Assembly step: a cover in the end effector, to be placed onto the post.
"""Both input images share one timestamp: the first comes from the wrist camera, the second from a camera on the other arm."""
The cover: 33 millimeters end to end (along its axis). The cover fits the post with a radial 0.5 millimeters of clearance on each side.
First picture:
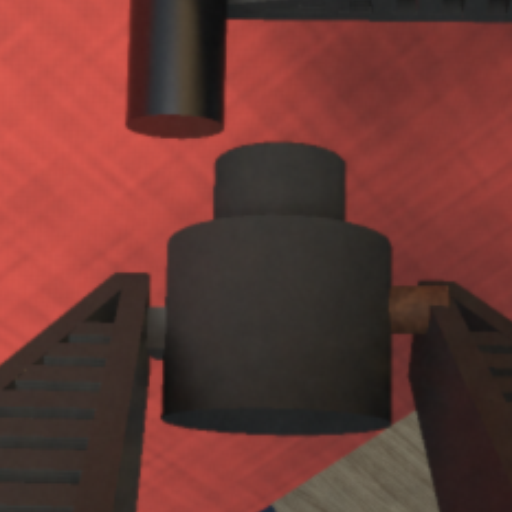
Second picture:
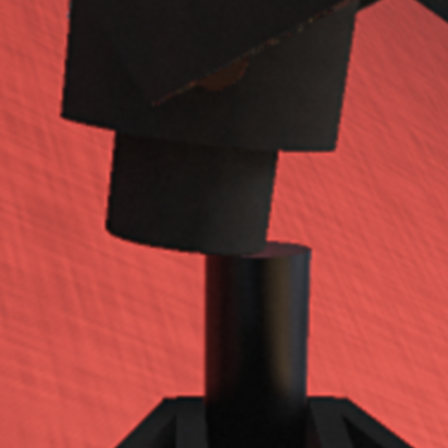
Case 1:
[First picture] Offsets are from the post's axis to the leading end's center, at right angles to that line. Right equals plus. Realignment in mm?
-13 mm
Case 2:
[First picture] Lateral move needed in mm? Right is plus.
-13 mm
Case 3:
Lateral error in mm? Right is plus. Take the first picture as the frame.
13 mm
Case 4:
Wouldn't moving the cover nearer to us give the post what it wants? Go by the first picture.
Yes
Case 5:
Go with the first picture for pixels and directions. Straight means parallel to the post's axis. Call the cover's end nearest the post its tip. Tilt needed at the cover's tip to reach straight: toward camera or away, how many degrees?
Toward, 7°
